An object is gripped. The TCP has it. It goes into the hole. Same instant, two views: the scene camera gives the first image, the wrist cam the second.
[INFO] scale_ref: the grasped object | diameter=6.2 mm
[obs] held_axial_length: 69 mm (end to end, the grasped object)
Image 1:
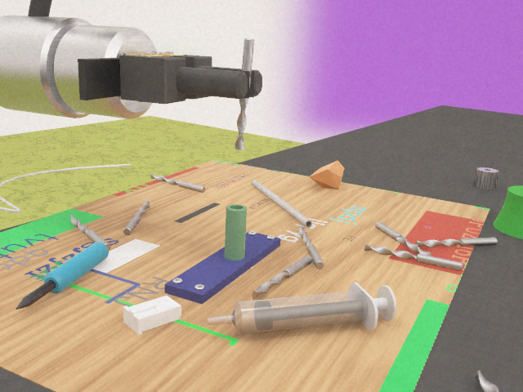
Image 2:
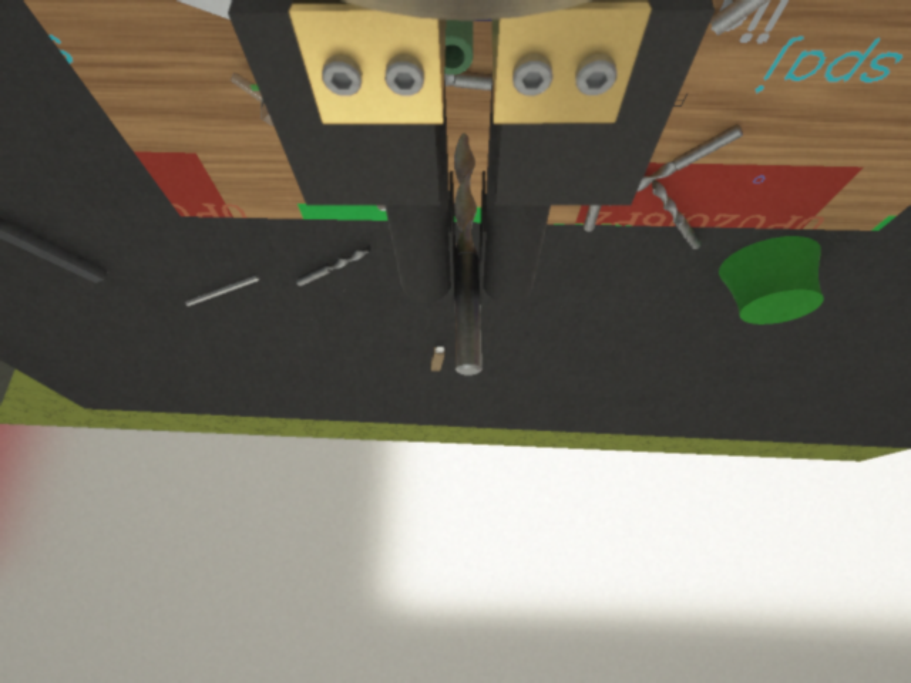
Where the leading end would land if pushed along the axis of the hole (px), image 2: (465, 50)
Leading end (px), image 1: (239, 149)
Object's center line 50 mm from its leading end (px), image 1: (246, 70)
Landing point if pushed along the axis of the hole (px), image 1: (236, 204)
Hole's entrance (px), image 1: (236, 207)
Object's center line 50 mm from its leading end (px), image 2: (467, 298)
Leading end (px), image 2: (464, 140)
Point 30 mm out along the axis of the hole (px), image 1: (238, 163)
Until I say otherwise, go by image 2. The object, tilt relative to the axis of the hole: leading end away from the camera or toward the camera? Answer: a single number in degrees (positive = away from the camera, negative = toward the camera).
-2
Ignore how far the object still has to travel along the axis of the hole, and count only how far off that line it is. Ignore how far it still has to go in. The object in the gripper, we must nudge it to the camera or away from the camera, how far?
Away from the camera, 2.3 mm.
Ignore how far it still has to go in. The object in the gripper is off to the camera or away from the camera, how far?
To the camera, 2.3 mm.
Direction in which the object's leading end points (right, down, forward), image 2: [-0.01, -0.93, 0.38]
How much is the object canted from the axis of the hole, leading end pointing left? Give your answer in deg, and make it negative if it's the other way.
+1
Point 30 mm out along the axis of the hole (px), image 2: (449, 126)
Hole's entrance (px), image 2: (451, 56)
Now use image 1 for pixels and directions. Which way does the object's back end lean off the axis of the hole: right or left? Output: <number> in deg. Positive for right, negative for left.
+3
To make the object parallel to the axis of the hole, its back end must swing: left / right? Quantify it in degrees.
Left, 3°
